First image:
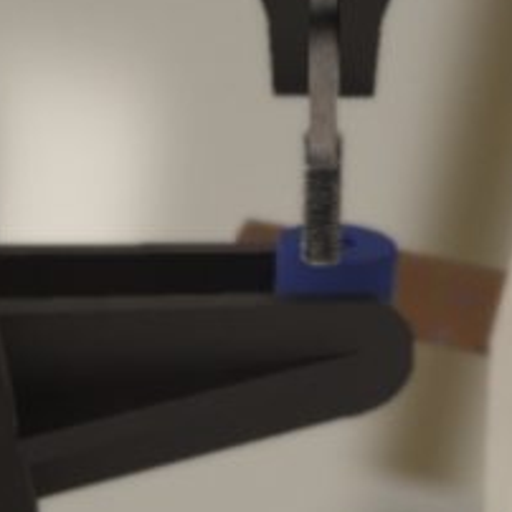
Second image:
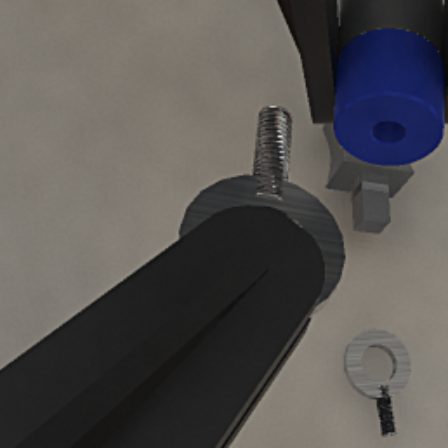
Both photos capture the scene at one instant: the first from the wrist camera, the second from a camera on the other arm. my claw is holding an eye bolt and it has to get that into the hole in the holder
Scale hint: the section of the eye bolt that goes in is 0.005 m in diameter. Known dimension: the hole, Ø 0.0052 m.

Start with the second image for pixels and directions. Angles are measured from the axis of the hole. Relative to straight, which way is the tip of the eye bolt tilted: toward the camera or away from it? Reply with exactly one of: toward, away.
away

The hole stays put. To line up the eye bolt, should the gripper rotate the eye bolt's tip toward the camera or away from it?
Rotate the tip 3° toward the camera.

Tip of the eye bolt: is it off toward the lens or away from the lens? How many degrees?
Away from the lens, 3°

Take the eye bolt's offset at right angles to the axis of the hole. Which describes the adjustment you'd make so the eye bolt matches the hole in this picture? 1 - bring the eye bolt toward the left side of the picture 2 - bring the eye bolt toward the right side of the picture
2

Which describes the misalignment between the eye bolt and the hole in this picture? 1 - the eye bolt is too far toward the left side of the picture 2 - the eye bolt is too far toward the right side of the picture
1

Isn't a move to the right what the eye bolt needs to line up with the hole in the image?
Yes

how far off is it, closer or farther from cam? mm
closer, 5.5 mm

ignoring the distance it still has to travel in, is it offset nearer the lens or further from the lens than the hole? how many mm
nearer the lens, 5.5 mm

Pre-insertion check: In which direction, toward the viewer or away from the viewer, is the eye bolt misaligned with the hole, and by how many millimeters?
Toward the viewer, 5.5 mm
